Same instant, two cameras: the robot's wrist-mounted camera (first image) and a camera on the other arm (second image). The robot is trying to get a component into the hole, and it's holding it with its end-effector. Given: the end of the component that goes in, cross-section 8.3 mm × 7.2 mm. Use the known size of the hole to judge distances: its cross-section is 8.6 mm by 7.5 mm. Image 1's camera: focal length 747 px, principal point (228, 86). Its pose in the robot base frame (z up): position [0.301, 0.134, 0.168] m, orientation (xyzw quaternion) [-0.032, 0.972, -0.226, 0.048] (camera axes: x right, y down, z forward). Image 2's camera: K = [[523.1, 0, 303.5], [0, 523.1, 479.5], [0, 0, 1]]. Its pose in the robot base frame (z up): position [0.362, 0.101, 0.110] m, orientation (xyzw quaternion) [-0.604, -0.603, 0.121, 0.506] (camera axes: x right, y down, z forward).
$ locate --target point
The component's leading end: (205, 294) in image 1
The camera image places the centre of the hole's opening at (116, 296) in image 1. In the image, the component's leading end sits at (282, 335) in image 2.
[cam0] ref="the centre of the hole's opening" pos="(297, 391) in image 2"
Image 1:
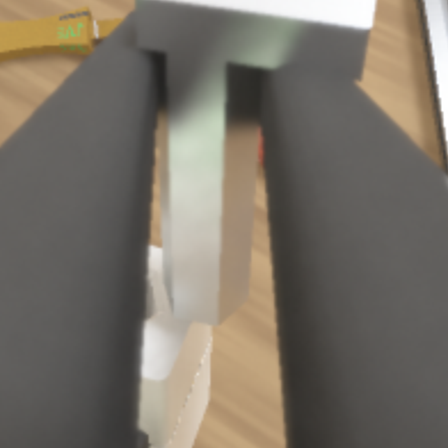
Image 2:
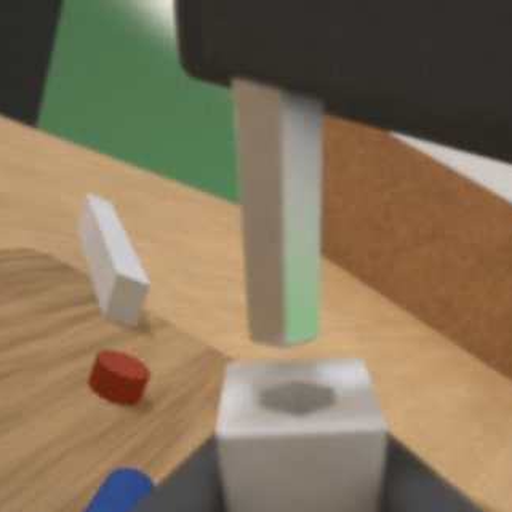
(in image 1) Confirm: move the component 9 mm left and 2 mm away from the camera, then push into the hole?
No. Roll the component 4° clockwise, as seen from its rear end. Then make that move, and slide it straight in.
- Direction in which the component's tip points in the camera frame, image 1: [-0.03, 0.80, 0.59]
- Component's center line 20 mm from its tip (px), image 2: (277, 107)
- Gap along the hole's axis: 2 mm
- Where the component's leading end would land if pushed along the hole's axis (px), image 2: (282, 357)
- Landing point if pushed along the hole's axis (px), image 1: (204, 310)
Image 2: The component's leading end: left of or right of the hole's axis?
Left
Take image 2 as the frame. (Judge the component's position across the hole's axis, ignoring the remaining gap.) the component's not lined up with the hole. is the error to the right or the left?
to the left
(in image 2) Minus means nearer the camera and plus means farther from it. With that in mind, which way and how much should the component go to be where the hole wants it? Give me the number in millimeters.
-9 mm
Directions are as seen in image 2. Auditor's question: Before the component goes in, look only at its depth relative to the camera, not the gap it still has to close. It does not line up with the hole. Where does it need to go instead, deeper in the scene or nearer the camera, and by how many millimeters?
Nearer the camera, 9 mm
